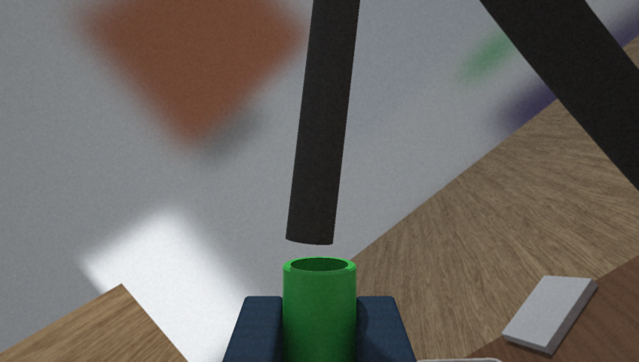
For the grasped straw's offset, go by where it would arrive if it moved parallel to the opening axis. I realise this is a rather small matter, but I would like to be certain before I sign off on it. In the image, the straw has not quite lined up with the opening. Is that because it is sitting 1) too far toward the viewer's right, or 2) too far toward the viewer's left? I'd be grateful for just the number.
2
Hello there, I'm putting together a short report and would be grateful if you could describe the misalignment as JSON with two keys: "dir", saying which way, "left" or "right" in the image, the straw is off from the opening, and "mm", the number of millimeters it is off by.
{"dir": "left", "mm": 2.1}
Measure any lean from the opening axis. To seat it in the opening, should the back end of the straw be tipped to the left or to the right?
left
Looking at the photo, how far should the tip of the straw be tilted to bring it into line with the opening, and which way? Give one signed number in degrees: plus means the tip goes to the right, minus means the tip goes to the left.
7°
